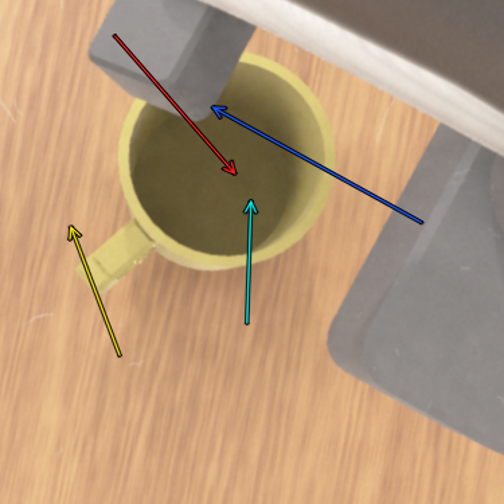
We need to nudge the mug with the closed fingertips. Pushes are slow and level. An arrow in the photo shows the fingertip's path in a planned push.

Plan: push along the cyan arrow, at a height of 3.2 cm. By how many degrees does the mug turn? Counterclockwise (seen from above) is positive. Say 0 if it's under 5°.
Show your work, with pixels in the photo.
The push goes from (246, 323) to (250, 201).
In the photo, it goes mostly up.
The center of mass is at (204, 185).
The push's line passes right of the center of mass.
Pushing up, right of the center of mass, turns it counterclockwise.
Answer: 33
